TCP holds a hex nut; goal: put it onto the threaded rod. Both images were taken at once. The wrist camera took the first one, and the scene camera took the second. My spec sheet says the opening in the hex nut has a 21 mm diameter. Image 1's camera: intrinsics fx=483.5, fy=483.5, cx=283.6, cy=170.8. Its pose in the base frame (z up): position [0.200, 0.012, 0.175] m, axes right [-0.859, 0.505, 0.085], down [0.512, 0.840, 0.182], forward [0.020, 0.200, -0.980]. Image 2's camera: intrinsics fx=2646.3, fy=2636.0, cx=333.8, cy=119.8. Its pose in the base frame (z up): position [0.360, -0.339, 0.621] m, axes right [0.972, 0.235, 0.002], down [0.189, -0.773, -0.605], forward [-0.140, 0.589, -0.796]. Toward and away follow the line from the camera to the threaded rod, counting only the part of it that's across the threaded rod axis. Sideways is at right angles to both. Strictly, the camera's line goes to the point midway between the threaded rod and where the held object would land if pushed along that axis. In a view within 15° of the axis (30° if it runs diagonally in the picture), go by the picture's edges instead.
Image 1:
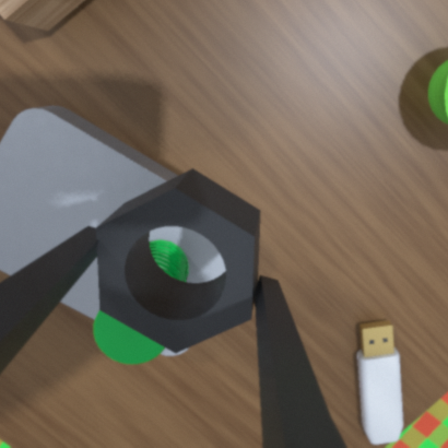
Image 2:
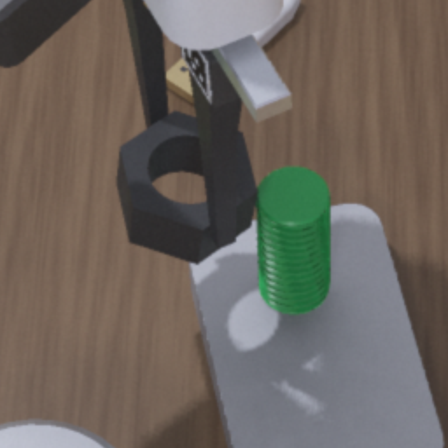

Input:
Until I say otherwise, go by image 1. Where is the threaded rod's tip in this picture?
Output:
(131, 331)
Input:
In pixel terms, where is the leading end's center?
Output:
(192, 242)
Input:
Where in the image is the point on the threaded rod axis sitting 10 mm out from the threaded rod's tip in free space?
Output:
(122, 353)
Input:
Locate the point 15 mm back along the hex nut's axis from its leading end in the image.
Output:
(177, 270)
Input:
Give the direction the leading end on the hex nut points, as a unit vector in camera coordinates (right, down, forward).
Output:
[0.03, -0.24, 0.97]
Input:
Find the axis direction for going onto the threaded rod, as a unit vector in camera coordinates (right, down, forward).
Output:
[-0.09, -0.18, 0.98]
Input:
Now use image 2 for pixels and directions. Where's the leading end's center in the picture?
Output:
(183, 205)
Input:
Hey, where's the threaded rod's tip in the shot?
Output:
(293, 194)
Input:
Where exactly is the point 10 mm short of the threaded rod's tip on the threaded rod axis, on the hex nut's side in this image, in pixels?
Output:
(292, 171)
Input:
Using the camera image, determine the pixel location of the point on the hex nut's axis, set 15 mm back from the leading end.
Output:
(188, 173)
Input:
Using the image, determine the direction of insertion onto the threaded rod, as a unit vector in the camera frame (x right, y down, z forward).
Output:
[0.00, 0.61, 0.80]
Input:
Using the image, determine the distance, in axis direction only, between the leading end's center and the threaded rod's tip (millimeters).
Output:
3.1 mm
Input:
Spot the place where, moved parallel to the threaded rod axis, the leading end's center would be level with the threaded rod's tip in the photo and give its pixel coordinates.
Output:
(183, 212)
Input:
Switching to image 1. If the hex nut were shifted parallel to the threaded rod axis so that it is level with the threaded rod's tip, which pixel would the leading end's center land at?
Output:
(194, 238)
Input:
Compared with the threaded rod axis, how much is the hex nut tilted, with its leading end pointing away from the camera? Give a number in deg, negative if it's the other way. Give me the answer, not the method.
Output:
-6
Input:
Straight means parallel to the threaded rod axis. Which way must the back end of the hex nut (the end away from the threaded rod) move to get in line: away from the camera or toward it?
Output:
Toward it
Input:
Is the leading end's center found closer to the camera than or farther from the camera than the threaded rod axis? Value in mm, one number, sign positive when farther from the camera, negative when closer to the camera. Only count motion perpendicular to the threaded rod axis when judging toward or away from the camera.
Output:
-28.2
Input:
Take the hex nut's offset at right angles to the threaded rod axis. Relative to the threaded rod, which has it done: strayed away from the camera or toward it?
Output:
toward
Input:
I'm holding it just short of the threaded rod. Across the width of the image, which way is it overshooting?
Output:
To the right.
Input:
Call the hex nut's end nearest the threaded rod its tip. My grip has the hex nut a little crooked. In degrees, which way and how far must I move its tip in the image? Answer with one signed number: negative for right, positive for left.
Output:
5°
